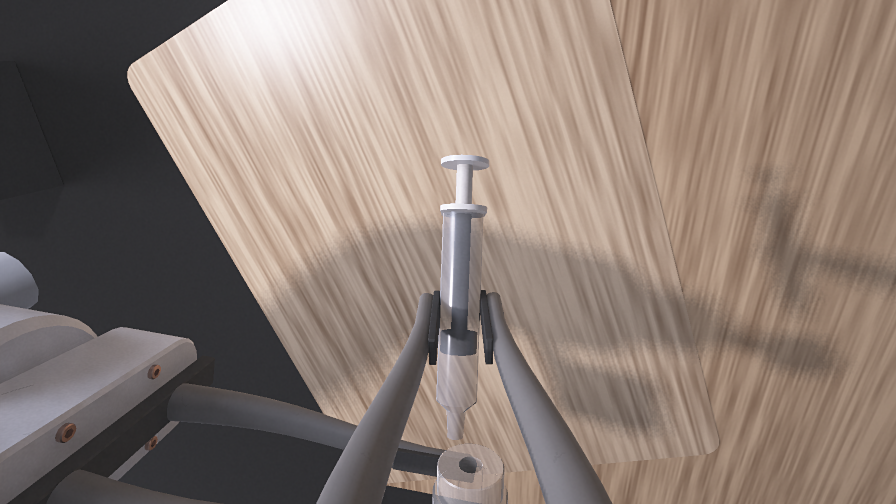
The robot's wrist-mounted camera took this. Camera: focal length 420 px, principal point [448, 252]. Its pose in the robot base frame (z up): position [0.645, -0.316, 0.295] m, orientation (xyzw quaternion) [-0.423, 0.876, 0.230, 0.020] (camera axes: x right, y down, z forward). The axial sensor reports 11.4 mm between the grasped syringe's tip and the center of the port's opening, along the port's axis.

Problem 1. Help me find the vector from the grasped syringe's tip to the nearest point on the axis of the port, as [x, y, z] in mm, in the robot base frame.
[-3.3, -3.1, -3.2]
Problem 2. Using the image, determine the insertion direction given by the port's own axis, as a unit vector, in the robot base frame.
[-0.76, 0.62, 0.20]
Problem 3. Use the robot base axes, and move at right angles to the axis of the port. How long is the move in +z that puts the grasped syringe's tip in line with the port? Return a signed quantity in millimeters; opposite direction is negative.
-3
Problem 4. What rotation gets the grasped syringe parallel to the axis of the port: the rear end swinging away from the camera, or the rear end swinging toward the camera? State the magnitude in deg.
13° toward
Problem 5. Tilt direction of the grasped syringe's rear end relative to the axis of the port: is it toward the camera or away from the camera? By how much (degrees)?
13° away
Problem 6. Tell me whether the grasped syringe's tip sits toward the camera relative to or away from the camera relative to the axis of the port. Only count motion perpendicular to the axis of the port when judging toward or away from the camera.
Toward
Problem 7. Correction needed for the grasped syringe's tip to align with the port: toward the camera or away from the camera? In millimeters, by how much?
2 mm away
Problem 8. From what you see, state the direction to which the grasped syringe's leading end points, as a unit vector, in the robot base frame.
[-0.72, 0.56, 0.41]
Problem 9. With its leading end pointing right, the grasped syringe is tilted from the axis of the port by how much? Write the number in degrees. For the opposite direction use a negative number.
-1
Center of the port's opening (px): [470, 464]
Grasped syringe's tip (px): [455, 436]
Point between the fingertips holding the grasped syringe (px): [459, 300]
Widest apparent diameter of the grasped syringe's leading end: 15 px
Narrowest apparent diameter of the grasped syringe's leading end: 6 px
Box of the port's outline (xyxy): [458, 456, 482, 473]
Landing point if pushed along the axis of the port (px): [454, 469]
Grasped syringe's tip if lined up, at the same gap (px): [471, 432]
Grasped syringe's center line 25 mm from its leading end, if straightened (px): [456, 361]
